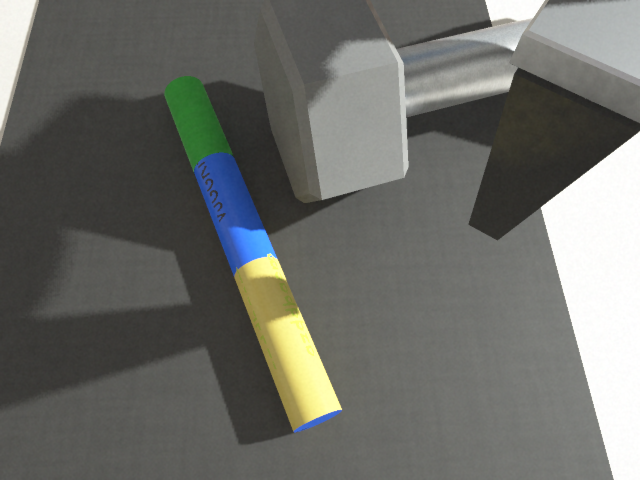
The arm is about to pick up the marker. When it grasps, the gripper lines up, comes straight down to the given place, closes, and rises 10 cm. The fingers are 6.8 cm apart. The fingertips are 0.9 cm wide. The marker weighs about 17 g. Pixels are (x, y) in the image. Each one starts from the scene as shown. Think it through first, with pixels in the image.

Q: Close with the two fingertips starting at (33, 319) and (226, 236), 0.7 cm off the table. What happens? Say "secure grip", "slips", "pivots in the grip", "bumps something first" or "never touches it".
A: Way in: a finger hits the marker at (241, 228).
Answer: bumps something first

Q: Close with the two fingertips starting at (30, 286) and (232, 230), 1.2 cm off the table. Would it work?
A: Way in: a finger hits the marker at (235, 213).
Answer: No
